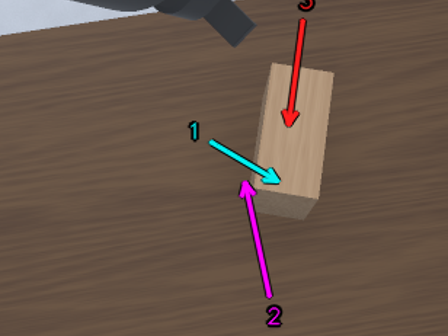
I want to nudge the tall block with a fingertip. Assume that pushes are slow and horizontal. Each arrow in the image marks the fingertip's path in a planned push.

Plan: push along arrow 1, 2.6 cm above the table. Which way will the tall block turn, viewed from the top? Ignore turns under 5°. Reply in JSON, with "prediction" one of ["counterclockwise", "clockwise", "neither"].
{"prediction": "counterclockwise"}
